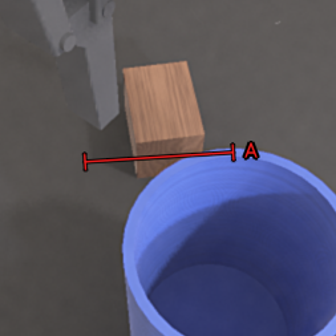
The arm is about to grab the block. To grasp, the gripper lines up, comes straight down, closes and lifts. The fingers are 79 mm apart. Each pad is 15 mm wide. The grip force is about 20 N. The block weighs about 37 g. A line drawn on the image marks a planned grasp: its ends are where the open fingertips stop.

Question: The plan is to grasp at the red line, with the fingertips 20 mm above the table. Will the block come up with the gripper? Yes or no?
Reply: Yes
